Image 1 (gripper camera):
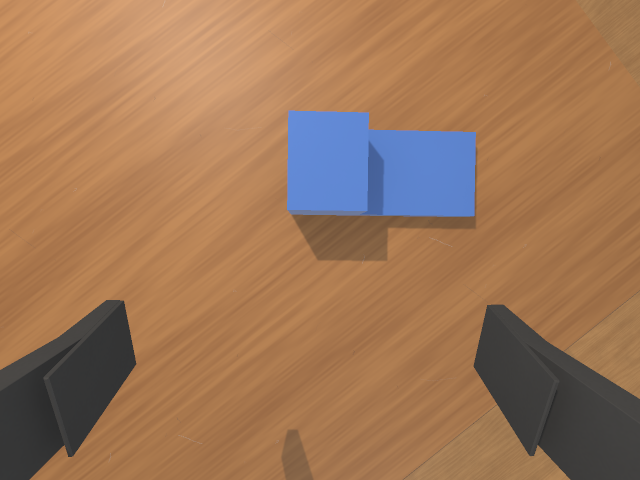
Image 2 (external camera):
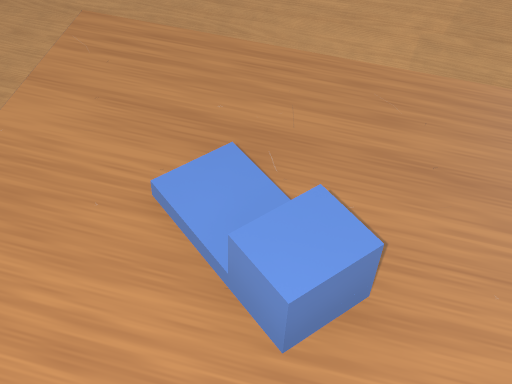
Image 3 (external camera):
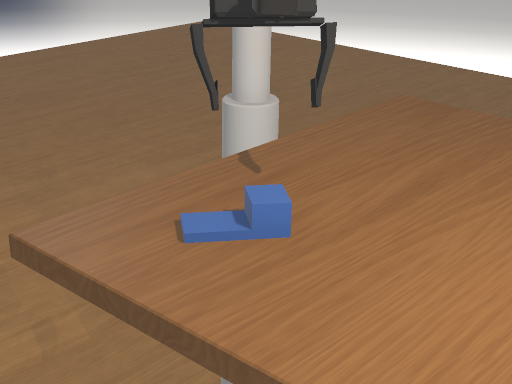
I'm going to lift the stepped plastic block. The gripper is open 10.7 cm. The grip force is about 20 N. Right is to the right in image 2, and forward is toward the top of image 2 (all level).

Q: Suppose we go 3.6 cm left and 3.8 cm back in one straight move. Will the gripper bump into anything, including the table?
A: No
